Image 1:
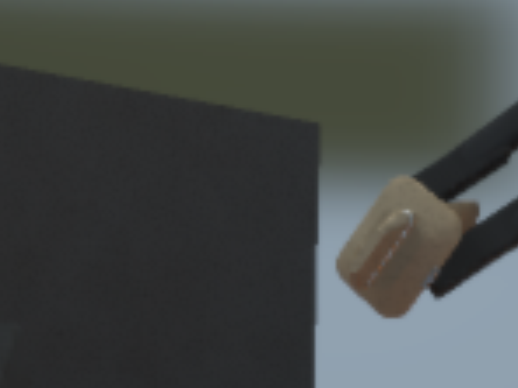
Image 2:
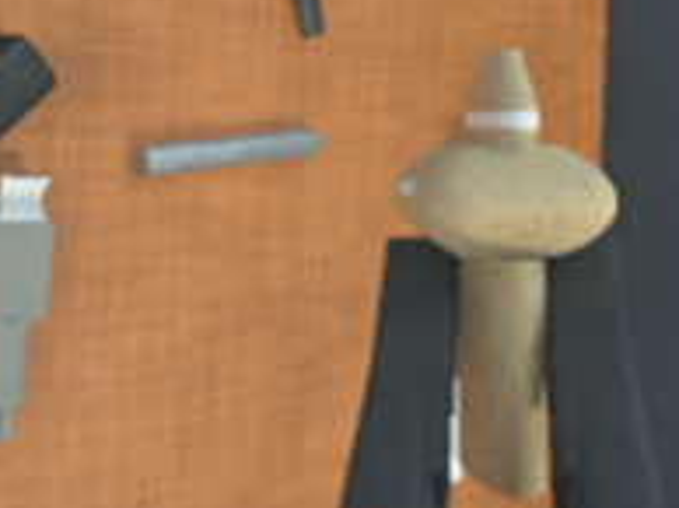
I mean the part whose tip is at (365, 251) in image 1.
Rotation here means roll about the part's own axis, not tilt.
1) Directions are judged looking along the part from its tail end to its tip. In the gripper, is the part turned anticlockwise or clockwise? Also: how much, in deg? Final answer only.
clockwise, 14°

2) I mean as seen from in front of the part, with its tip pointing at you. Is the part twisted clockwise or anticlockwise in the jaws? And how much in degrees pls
anticlockwise, 14°

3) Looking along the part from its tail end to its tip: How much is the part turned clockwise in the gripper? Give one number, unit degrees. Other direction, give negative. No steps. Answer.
14

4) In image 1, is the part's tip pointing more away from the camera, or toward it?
toward

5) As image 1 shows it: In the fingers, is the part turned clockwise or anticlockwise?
anticlockwise
